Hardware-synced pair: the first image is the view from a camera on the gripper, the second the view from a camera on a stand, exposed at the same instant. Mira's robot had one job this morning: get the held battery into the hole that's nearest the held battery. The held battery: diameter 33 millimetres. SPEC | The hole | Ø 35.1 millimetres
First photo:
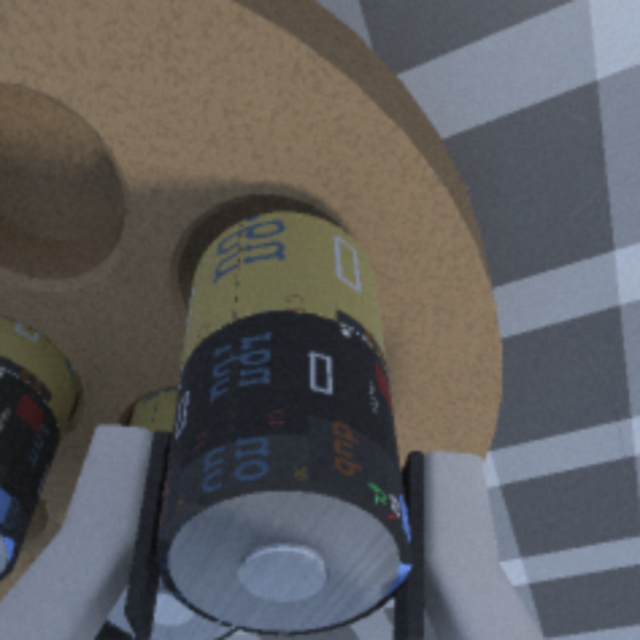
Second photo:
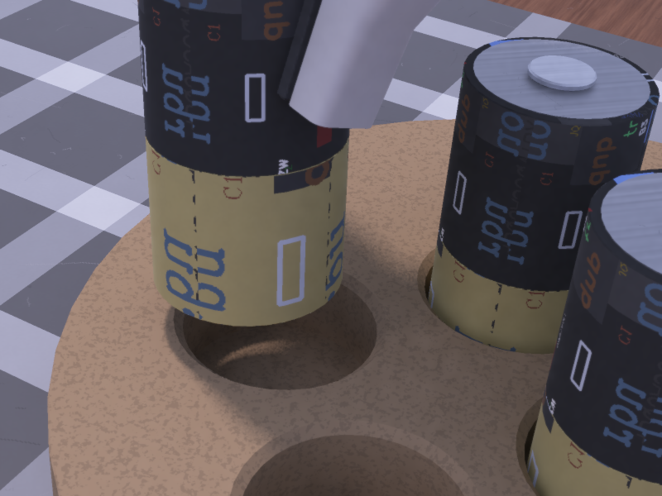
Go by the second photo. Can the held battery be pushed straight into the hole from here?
Not yet. Swing the held battery's tail end 2.1° right and 2.7° towards the camera, pivoting on its tip. Move the held battery 6.1 mm right. Then guide it straight in.
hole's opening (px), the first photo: [267, 291]
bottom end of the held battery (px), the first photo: [284, 298]
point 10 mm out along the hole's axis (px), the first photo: [263, 321]
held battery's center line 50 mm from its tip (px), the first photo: [283, 505]
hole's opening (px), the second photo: [280, 318]
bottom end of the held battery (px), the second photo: [248, 272]
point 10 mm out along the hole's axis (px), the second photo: [283, 273]
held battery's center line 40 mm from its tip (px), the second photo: [247, 58]
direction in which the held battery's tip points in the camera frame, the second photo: [-0.04, 0.85, 0.53]
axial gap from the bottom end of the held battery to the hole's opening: 9.7 mm
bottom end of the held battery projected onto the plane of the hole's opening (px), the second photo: [246, 315]
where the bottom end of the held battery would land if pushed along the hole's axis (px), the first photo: [287, 269]

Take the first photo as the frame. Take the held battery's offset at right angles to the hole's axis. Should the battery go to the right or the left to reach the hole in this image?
The left

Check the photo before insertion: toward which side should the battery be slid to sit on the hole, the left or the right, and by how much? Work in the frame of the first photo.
The left, 3.3 mm
